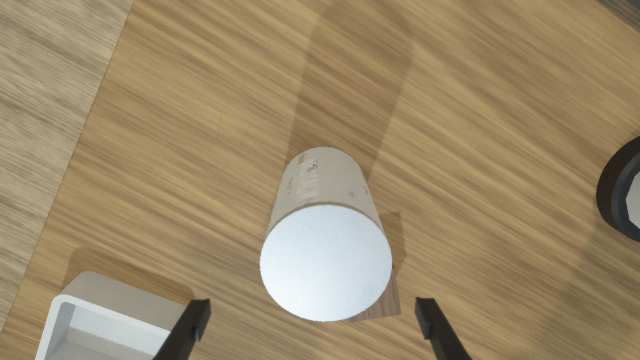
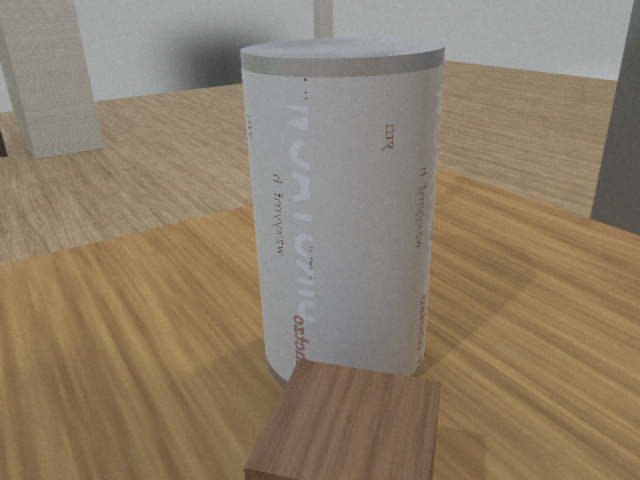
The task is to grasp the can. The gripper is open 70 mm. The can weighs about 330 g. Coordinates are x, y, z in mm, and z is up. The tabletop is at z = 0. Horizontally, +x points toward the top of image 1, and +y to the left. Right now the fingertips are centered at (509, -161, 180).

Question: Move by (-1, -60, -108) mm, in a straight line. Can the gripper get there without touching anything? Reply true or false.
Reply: false

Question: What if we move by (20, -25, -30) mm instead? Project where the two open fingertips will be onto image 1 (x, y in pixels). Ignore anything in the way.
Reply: (287, 216) and (462, 216)

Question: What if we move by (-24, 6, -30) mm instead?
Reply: (220, 308) and (381, 307)
